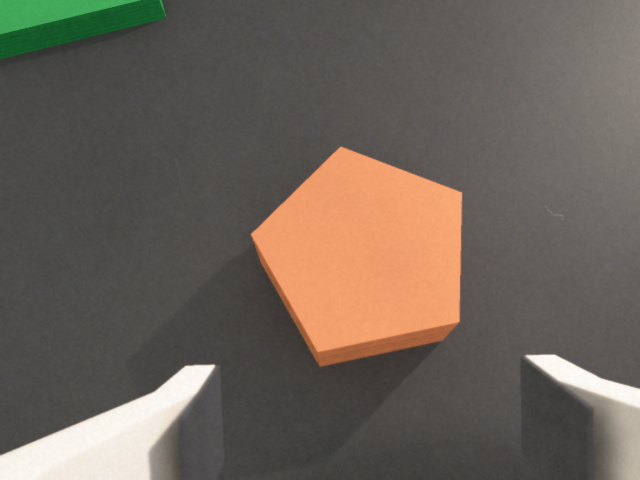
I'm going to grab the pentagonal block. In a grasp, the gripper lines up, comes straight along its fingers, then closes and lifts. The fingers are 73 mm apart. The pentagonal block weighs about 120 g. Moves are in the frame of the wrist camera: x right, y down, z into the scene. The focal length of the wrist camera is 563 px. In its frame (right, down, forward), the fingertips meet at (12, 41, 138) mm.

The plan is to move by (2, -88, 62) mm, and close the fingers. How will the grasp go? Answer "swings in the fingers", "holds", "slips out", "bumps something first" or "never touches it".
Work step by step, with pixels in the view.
Open fingertips: (258, 111) and (463, 104)
Their height above the table: 55 mm
Way in: clear.
Between the pads: nothing. They close 20 mm short of it.
Answer: never touches it
